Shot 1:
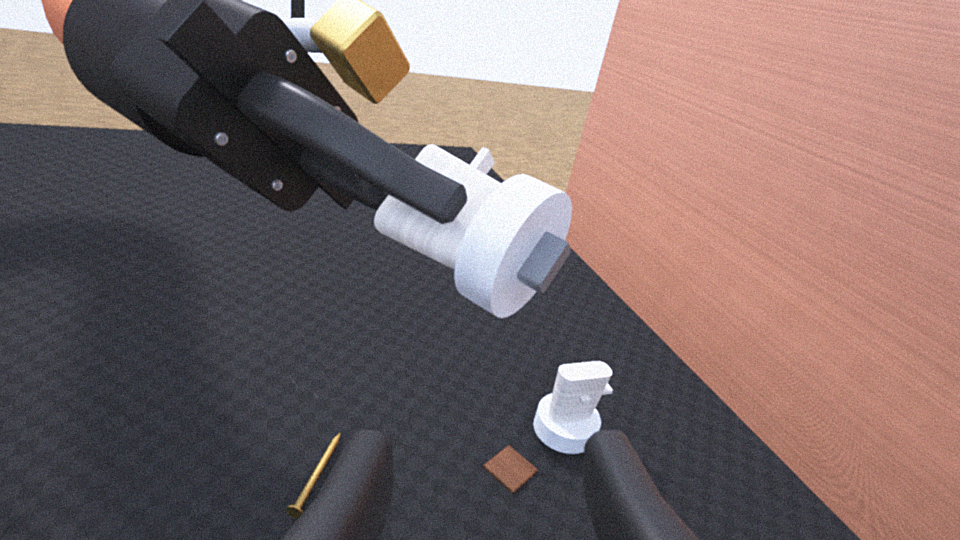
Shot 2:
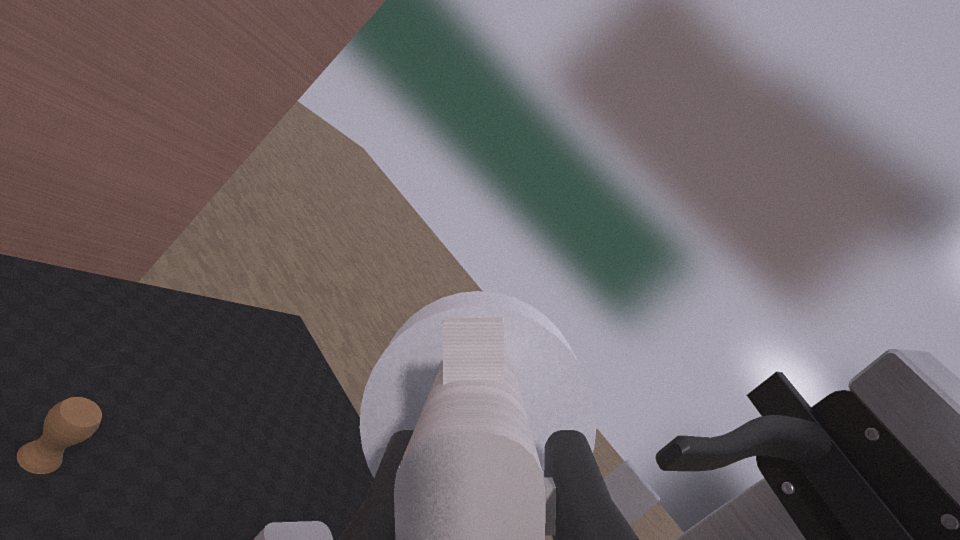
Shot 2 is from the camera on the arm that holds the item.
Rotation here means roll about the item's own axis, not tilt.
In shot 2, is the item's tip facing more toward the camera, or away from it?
away
